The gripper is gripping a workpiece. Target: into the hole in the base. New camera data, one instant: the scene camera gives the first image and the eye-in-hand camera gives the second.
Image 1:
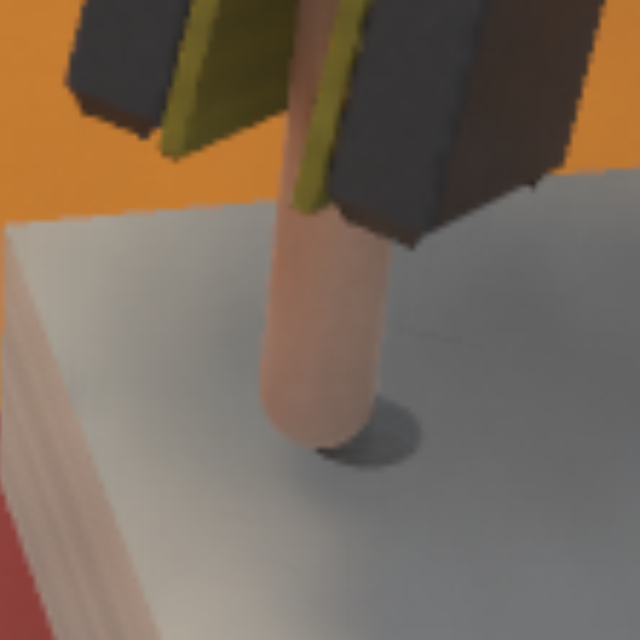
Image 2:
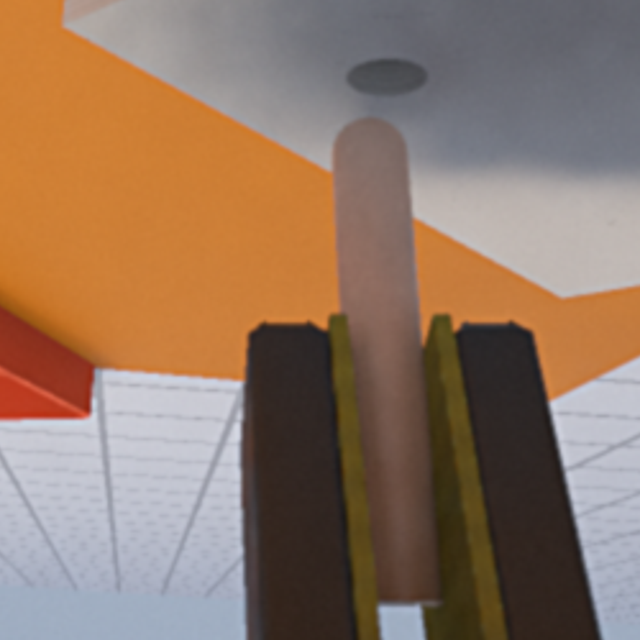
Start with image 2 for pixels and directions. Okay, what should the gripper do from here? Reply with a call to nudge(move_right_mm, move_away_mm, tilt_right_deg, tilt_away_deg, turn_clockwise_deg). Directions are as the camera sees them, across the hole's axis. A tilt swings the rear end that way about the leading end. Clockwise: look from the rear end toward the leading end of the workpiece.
nudge(1.2, -3.0, -3, -1, 0)
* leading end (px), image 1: [311, 434]
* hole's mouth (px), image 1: [362, 430]
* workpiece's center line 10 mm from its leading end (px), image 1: [334, 227]
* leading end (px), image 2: [367, 121]
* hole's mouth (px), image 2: [386, 78]
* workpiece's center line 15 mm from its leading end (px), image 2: [382, 357]
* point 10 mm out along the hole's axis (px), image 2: [388, 233]
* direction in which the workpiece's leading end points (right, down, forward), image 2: [0.00, -0.92, 0.38]
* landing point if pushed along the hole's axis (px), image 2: [367, 100]
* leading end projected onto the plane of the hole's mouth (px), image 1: [310, 464]
